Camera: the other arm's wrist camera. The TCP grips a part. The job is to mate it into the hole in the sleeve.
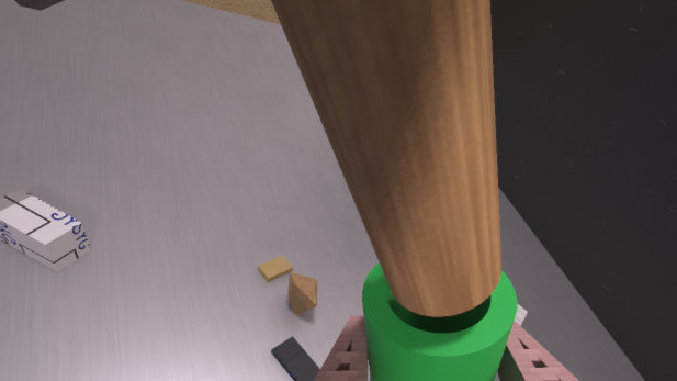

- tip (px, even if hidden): (444, 275)
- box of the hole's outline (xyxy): [386, 258, 490, 333]
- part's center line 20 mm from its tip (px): (422, 179)
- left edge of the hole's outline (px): (387, 286)
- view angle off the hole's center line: 45°
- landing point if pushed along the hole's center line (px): (441, 301)
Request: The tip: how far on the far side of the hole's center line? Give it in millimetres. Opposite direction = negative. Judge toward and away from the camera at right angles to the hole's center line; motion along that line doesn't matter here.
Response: -2.3
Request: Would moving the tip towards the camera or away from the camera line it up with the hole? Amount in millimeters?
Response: 2.3 mm away
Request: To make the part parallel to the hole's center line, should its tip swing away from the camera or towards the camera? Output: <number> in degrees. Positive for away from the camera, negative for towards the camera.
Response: -8
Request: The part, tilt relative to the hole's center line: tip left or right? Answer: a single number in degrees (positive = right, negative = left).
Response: 12
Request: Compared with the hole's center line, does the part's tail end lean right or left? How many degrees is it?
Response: 12° left
